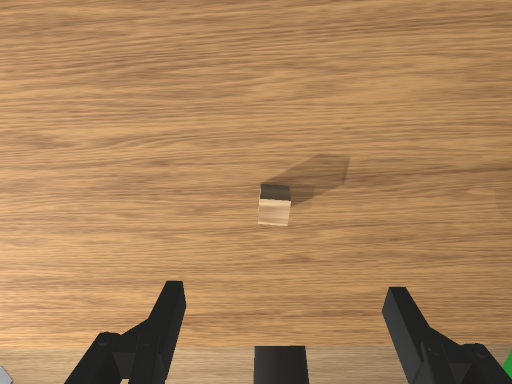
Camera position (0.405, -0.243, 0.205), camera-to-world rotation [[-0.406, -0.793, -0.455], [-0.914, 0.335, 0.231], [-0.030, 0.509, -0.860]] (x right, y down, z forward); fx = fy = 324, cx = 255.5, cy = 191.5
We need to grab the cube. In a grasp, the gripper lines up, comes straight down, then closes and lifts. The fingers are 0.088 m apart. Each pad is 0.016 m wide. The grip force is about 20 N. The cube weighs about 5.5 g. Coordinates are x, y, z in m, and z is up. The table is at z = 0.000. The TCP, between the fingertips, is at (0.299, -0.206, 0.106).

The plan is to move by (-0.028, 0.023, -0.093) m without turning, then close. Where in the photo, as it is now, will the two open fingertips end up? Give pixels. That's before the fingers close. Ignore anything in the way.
(204, 229) and (322, 232)

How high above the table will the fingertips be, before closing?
0.013 m

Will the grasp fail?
Yes

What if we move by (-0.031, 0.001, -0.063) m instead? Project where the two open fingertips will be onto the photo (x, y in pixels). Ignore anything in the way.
(228, 250) and (364, 253)

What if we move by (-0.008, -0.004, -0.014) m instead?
(206, 279) and (388, 284)

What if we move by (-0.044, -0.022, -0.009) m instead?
(269, 324) and (442, 330)

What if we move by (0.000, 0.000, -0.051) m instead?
(204, 225) and (357, 228)

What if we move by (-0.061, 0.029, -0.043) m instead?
(208, 314) and (341, 318)
